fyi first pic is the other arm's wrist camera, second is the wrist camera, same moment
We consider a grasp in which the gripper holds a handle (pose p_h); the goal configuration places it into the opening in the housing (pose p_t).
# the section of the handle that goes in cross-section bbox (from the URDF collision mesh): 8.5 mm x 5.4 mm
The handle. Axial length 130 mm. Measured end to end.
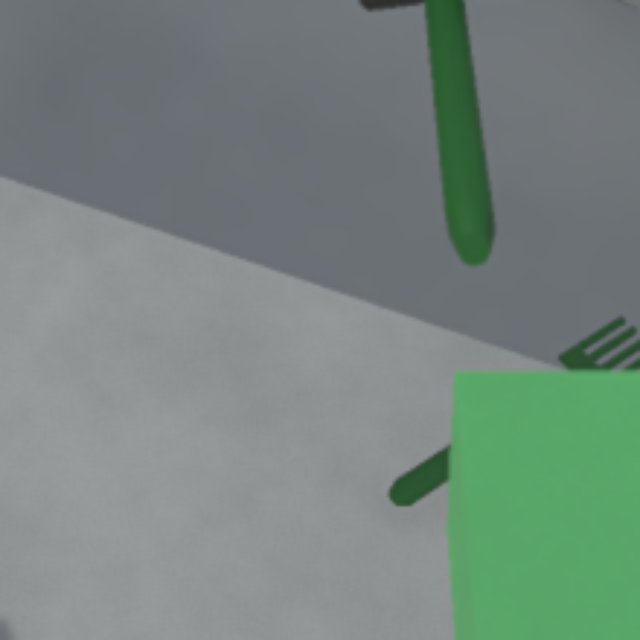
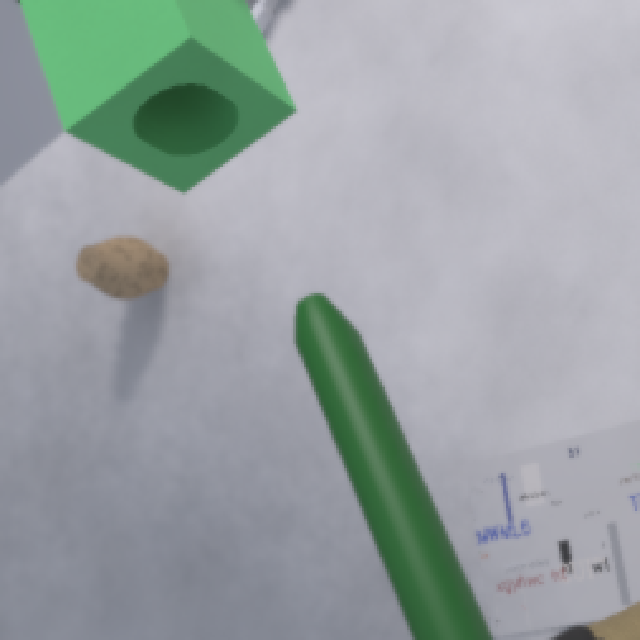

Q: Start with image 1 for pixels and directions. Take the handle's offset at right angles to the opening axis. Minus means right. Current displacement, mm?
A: 4.3 mm

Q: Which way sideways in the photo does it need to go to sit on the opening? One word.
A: right

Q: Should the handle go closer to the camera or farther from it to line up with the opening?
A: Closer

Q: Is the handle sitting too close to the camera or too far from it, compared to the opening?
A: Too far

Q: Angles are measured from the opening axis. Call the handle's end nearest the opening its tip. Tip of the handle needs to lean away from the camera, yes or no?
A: No

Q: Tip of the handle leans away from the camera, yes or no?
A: Yes

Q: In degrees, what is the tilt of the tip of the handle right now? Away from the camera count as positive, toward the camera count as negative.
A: +4°
